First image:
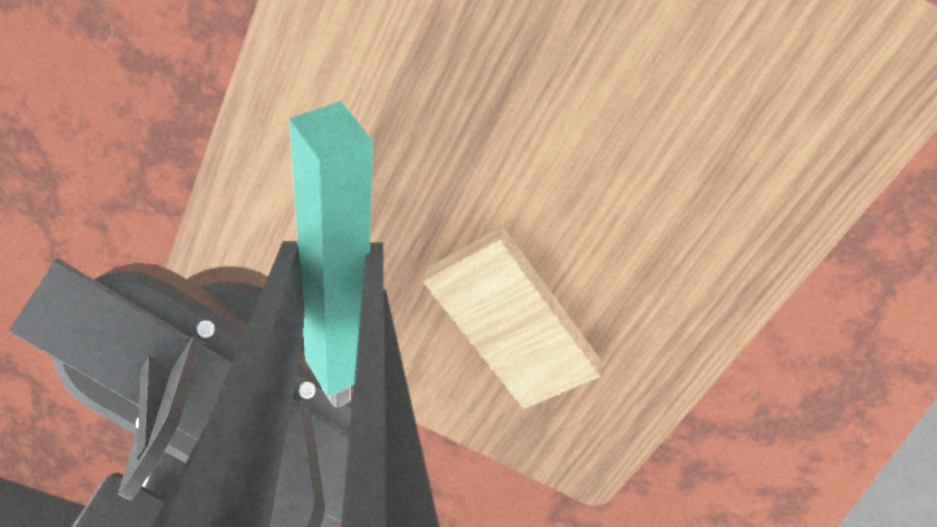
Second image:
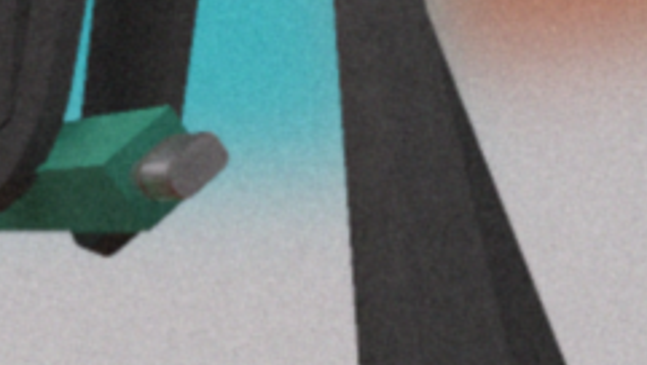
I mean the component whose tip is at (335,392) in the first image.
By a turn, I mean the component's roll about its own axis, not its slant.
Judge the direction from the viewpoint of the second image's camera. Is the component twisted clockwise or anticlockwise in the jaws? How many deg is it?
Clockwise, 31°

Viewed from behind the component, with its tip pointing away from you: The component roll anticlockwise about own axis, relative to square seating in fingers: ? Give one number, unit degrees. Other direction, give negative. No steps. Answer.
31

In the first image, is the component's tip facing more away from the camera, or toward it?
Away

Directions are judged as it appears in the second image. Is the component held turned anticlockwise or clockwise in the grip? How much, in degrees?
Clockwise, 31°
